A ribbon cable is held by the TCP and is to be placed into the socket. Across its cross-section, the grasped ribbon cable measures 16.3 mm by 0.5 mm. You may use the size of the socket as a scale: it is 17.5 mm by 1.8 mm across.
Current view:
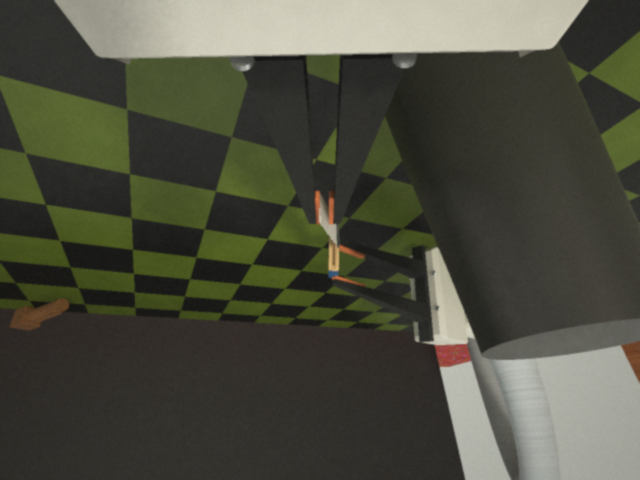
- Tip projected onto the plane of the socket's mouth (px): (338, 244)

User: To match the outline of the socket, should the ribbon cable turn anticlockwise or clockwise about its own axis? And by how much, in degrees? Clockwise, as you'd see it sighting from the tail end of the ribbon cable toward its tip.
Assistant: Clockwise, 2°
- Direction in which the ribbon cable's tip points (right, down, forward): [0.22, 0.25, 0.94]
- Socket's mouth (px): (333, 252)

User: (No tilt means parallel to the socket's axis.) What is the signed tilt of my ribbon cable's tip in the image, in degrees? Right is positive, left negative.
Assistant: 11°
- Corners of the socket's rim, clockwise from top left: (332, 241), (335, 241), (335, 264), (332, 264)

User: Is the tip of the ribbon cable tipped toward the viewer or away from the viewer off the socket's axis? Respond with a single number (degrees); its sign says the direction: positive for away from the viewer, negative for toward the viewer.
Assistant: 9

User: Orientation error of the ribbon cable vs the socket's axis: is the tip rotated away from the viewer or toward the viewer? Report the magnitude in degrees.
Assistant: Away, 9°

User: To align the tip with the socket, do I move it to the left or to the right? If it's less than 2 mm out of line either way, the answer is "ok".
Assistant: Left

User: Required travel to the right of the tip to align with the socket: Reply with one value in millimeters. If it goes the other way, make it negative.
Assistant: -2.5
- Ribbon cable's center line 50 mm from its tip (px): (323, 212)
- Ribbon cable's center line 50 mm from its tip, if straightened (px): (342, 199)
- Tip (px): (338, 237)
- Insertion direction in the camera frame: [0.02, 0.38, 0.92]

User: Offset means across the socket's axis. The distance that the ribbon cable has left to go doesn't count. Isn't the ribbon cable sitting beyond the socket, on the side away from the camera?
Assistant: Yes

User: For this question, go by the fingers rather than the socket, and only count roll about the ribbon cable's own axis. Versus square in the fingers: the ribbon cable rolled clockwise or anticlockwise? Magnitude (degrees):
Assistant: Anticlockwise, 1°
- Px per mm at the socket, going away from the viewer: 1.4
